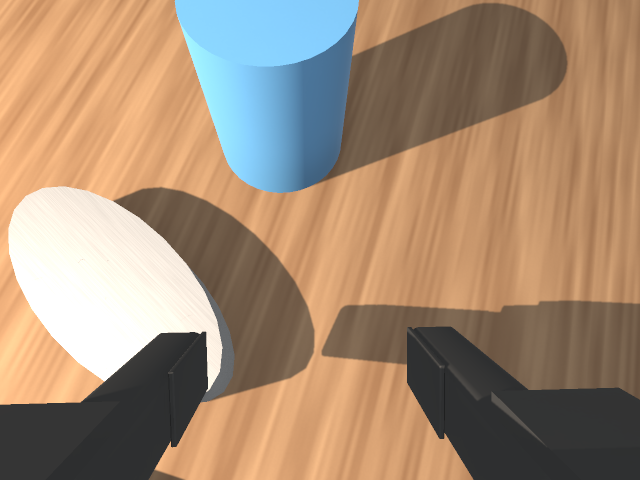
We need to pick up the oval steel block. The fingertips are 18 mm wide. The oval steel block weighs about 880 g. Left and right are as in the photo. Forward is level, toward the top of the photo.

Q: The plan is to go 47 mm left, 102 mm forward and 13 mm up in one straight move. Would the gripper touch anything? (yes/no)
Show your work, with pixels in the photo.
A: Path of the gripper's tip: [307, 357] to [180, 63]
Height above the table: 45 mm to 57 mm
After 81 mm, a finger hits the cylinder at [302, 112].
Answer: yes
